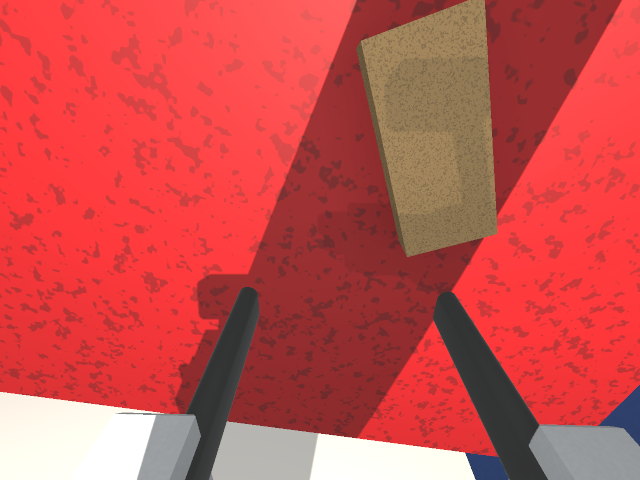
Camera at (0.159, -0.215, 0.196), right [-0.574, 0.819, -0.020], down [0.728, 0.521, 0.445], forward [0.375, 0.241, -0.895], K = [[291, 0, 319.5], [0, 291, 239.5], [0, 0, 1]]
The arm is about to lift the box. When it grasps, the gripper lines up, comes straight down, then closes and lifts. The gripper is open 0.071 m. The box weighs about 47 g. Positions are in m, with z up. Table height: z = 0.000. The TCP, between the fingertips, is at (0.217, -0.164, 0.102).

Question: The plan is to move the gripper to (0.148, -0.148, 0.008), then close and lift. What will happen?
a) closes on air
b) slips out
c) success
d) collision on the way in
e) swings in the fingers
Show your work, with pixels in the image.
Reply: Open fingertips: (368, 146) and (482, 148)
Their height above the table: 0.008 m
Way in: clear.
The fingers overlap it by 0.017 m from their tips.
Width at the pads: 0.064 m
Once gripped, the pads press on it about 20° from head-on.
Weight: about 47 g
Center of mass: (431, 147), 0.002 m horizontally from the middle of where it's gripped
The pads can hold that.
Answer: c

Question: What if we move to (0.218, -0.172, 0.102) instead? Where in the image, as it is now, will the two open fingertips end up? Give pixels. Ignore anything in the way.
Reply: (240, 295) and (417, 300)

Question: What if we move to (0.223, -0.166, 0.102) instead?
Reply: (246, 310) and (418, 314)

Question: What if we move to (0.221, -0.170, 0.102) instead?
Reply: (242, 302) and (416, 306)

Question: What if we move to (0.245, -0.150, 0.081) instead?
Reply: (264, 325) and (401, 328)

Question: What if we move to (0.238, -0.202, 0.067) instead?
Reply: (188, 251) and (326, 254)

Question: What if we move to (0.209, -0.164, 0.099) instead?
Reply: (270, 285) and (445, 289)

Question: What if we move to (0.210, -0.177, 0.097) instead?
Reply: (242, 268) and (418, 272)

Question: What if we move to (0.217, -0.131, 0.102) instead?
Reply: (325, 338) and (489, 342)
